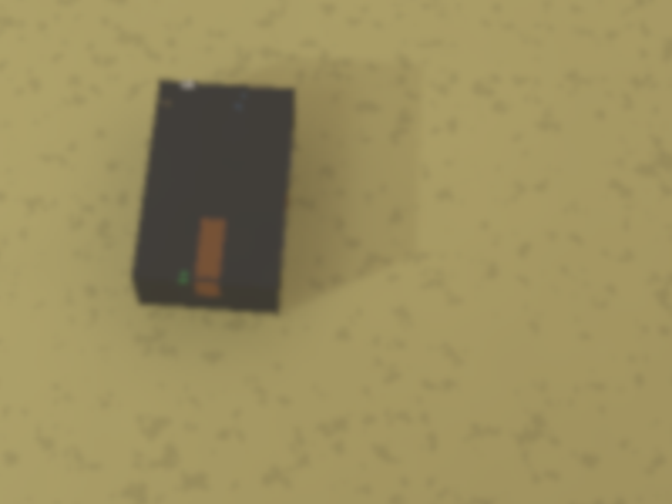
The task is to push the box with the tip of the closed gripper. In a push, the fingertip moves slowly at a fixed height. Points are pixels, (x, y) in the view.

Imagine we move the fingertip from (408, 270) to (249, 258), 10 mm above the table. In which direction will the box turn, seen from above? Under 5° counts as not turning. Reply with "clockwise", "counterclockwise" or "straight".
clockwise
